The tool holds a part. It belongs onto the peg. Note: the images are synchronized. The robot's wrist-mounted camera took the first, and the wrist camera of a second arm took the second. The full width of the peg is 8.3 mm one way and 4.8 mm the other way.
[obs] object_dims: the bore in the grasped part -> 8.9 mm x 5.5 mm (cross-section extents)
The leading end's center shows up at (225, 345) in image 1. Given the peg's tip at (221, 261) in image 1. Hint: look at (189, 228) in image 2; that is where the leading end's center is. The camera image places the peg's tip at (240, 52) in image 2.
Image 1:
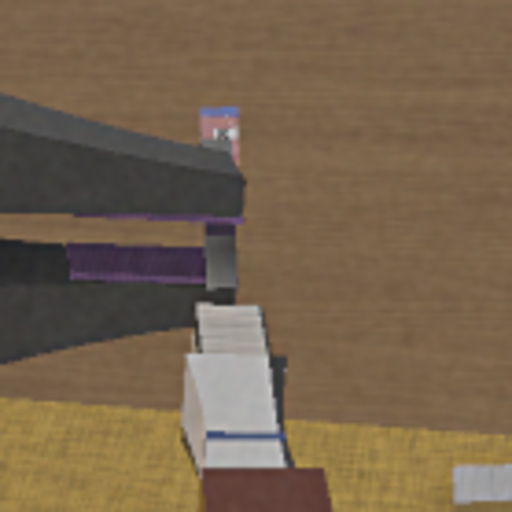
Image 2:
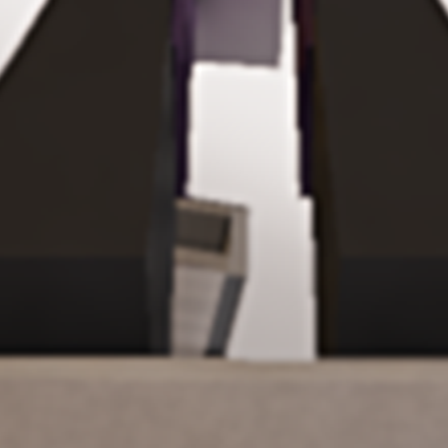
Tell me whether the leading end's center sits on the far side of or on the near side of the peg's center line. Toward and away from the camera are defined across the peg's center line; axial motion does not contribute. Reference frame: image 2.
Far side

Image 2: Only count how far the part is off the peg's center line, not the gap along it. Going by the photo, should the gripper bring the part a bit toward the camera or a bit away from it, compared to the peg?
A bit toward the camera, 1.0 mm.

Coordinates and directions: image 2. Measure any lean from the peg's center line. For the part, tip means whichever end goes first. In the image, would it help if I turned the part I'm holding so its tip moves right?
No

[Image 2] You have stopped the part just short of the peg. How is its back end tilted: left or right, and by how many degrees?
Left, 10°

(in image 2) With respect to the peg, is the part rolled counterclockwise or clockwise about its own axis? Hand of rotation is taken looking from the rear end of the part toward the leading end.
Clockwise

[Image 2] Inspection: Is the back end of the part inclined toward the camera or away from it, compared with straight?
The back end is inclined 5° away from the camera.

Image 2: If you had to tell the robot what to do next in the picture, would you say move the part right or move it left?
I'd say move it right.
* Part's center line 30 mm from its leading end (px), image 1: (243, 471)
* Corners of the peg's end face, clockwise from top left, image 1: (204, 235), (236, 234), (237, 287), (206, 288)
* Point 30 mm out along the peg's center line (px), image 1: (222, 328)
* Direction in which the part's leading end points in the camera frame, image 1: [-0.08, -0.63, 0.77]
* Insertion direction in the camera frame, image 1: [-0.02, -0.48, 0.87]
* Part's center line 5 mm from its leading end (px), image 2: (180, 262)
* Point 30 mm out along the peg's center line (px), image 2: (236, 290)
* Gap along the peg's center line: 22.7 mm
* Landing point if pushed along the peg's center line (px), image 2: (189, 46)
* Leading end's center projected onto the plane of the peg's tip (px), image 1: (225, 293)
